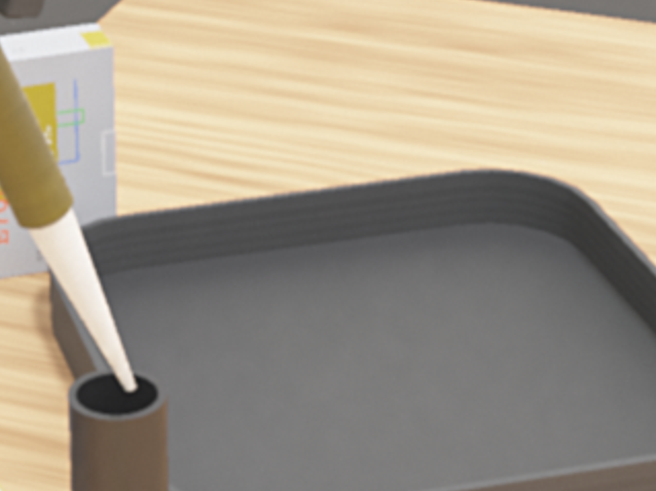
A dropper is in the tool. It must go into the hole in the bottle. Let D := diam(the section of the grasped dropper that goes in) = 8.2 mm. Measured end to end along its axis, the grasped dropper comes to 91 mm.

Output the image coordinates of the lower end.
[130, 387]
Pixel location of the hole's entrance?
[117, 393]
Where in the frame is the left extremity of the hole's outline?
[75, 394]
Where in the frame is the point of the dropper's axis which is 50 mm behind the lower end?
[18, 153]
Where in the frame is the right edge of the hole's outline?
[158, 393]
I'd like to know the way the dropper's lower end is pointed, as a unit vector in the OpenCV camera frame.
[0.39, 0.82, 0.42]
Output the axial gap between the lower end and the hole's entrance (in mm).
1.7 mm
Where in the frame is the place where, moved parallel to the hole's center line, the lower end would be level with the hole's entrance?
[130, 396]
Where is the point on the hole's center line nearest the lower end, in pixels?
[116, 385]
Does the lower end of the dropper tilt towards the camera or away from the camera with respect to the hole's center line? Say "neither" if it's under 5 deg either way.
neither
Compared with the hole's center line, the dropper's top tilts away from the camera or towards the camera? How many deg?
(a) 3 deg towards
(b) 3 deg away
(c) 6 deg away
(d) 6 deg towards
a
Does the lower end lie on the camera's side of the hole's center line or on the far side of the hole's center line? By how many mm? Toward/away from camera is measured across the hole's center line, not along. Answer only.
camera's side, 0.8 mm
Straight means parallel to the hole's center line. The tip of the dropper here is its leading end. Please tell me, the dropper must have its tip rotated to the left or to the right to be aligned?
To the left.
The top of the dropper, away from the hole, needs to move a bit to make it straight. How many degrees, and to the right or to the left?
21° to the right
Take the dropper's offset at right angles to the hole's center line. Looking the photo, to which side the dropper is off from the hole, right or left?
Right
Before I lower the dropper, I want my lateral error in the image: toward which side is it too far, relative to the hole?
The right.
